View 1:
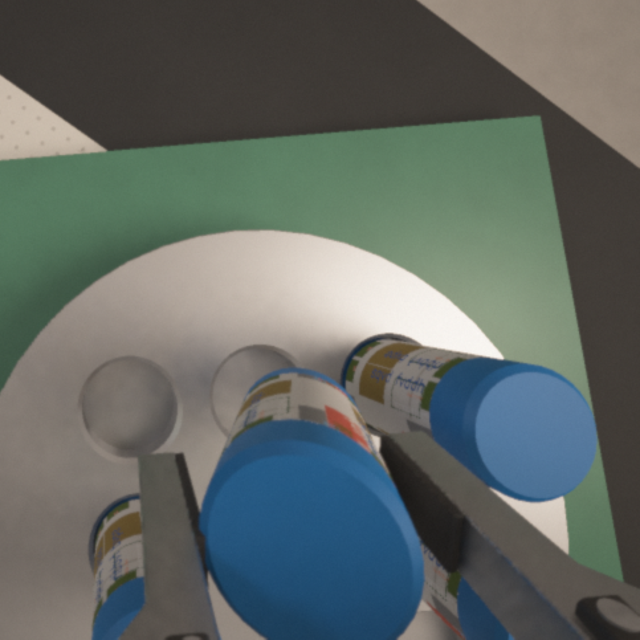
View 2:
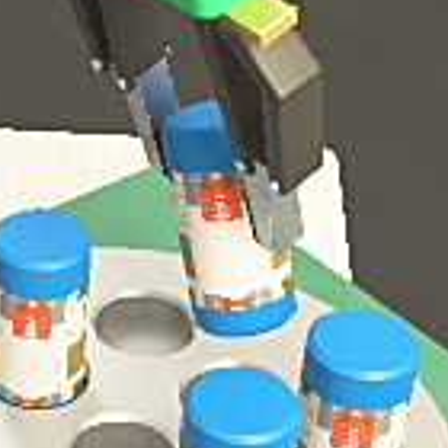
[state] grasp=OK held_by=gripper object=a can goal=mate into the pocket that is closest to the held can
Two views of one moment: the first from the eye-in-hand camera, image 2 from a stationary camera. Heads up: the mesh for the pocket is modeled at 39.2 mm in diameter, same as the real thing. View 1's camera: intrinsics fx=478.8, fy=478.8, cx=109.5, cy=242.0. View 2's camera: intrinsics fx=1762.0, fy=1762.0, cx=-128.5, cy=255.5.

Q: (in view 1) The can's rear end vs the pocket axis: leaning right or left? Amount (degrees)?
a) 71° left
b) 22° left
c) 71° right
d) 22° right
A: b
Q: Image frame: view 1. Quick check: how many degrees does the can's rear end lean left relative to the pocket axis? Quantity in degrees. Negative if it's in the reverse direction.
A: +22
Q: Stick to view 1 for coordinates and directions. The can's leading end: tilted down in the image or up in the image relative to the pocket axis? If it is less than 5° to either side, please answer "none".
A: none
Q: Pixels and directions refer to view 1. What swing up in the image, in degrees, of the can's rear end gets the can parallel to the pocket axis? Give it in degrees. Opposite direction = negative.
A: +1
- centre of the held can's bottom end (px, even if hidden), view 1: [299, 424]
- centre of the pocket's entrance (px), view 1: [261, 397]
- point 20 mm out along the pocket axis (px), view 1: [279, 410]
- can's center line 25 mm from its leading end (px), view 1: [300, 449]
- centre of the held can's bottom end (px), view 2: [246, 318]
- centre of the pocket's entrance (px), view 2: [235, 397]
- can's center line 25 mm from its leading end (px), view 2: [235, 255]
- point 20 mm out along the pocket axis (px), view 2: [241, 357]
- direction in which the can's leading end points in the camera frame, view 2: [0.22, 0.93, 0.31]
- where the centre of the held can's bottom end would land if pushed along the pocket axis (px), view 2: [235, 397]
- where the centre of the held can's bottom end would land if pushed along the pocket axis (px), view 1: [261, 397]
